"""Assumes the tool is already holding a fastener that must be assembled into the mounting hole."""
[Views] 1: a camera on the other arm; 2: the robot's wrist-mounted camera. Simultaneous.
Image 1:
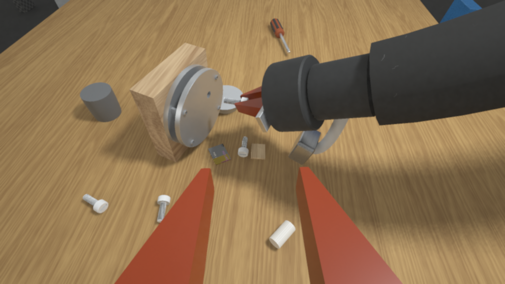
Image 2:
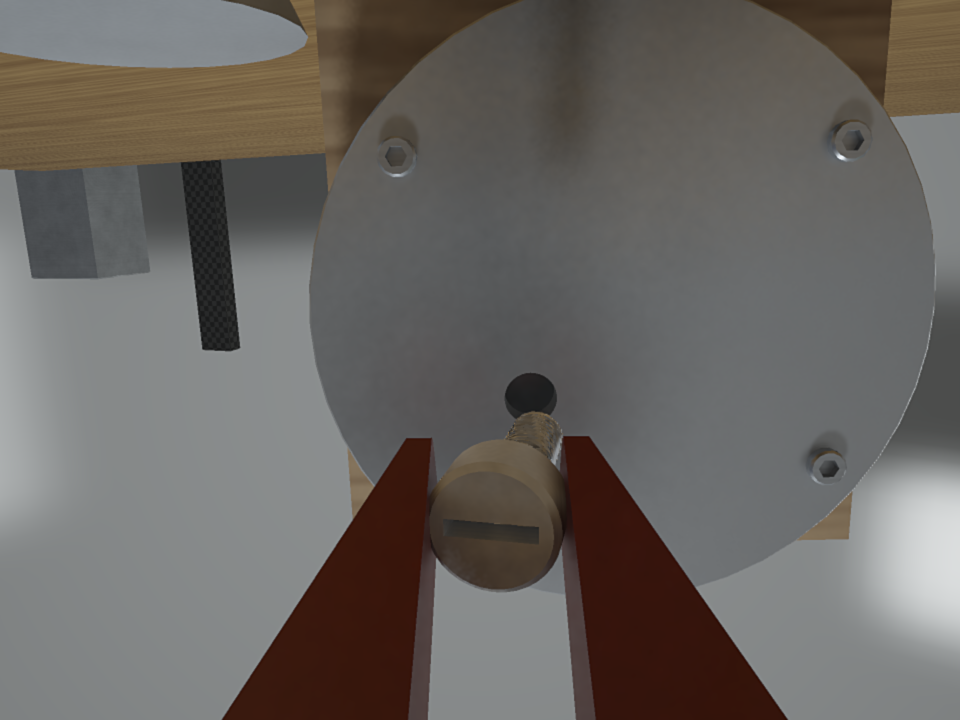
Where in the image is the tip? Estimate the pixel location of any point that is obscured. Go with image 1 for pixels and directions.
(224, 100)

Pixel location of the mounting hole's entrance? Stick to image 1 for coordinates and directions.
(208, 94)

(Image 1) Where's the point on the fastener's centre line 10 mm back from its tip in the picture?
(231, 101)

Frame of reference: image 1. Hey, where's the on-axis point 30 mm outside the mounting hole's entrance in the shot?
(228, 101)

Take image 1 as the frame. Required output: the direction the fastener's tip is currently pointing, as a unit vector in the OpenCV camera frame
[-0.98, -0.18, 0.11]

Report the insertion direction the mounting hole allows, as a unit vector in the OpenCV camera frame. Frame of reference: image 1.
[-0.91, -0.34, 0.23]

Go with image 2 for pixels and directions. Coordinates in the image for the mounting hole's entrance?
(530, 398)

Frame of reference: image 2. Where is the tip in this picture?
(536, 436)

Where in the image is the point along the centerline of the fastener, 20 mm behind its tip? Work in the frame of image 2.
(511, 489)

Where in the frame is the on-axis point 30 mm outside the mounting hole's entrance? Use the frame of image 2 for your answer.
(541, 455)

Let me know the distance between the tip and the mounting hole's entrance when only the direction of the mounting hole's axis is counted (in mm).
23.0

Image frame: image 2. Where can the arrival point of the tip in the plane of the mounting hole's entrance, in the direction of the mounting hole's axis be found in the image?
(529, 395)

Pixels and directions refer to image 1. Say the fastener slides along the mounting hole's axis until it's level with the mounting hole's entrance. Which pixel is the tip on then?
(208, 94)

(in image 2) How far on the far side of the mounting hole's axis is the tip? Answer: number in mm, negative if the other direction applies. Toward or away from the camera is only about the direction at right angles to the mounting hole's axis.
-0.5

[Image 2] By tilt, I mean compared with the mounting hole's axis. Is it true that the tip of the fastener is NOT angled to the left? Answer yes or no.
yes

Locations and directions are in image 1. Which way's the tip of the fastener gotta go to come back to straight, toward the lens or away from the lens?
Away
